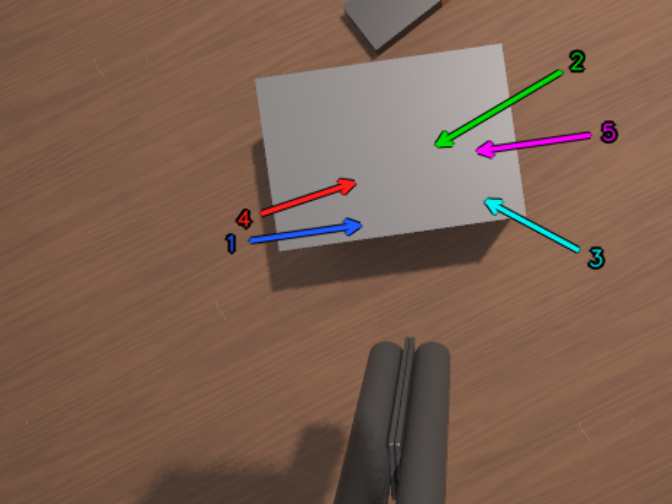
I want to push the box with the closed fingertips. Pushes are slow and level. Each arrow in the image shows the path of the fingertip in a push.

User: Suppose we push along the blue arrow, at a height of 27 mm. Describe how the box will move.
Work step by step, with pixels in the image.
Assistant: The push goes from (251, 240) to (358, 225).
In the image, it goes mostly right.
The center of mass is at (399, 156).
The push's line passes below the center of mass.
Pushing right, below the center of mass, turns it counterclockwise.
Answer: It slides, and turns counterclockwise by about 15° (seen from above).
